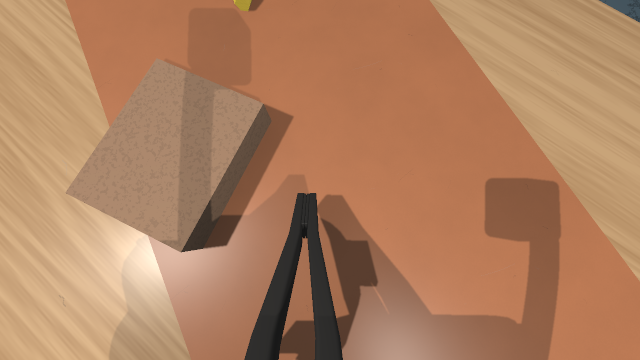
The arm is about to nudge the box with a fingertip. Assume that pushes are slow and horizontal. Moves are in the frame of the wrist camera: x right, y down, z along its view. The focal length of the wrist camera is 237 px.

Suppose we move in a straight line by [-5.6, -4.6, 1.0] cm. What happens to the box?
It slides, and turns counterclockwise by about 15° (seen from above).
